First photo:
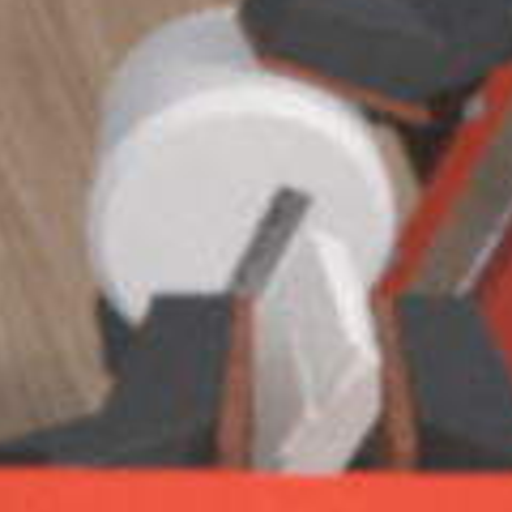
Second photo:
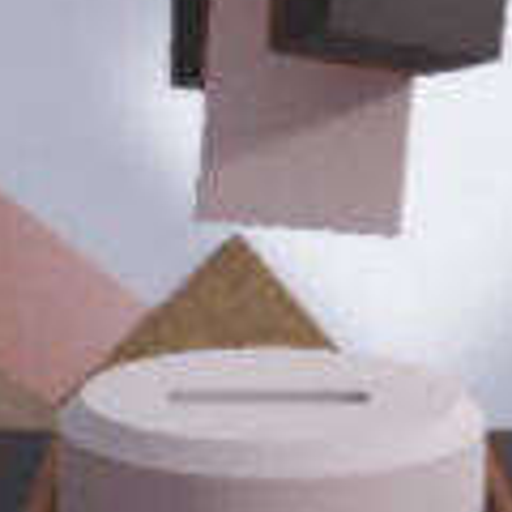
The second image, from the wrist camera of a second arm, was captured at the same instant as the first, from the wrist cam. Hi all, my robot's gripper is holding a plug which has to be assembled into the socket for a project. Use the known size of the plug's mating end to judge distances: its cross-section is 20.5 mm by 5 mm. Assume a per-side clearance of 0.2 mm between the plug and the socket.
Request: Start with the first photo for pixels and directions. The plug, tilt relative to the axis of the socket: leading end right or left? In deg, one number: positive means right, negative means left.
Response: -2.8

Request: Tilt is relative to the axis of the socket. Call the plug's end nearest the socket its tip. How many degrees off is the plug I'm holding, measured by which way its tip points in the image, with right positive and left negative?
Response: -2.8°

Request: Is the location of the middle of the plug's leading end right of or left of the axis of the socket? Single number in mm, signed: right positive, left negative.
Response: +1.8

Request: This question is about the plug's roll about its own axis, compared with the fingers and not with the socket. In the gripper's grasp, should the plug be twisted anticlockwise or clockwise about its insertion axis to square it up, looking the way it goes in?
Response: Anticlockwise

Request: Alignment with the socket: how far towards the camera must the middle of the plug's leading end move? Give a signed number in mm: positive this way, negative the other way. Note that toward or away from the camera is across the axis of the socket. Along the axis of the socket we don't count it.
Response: -2.7

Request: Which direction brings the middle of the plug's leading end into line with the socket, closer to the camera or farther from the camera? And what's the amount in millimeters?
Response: farther, 2.7 mm

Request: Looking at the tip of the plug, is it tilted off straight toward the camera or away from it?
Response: Away

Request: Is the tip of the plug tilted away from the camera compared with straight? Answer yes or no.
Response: yes

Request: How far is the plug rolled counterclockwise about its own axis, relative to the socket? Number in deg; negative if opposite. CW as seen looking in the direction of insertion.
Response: -5.2

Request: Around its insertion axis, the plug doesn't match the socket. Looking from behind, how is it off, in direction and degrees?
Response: Clockwise by 5.2°
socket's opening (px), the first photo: (265, 250)
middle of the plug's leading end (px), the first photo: (286, 300)
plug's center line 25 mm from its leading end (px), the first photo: (318, 420)
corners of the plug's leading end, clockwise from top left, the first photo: (311, 226), (344, 242), (262, 372), (229, 357)
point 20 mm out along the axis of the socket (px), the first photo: (277, 334)
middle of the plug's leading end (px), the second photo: (297, 227)
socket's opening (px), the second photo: (265, 396)
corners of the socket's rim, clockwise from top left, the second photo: (163, 389), (366, 389), (372, 403), (159, 403)
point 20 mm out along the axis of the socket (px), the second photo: (265, 198)
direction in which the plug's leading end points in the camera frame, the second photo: [-0.08, 1.00, 0.06]
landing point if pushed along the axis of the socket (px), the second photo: (297, 396)
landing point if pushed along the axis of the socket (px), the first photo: (275, 232)
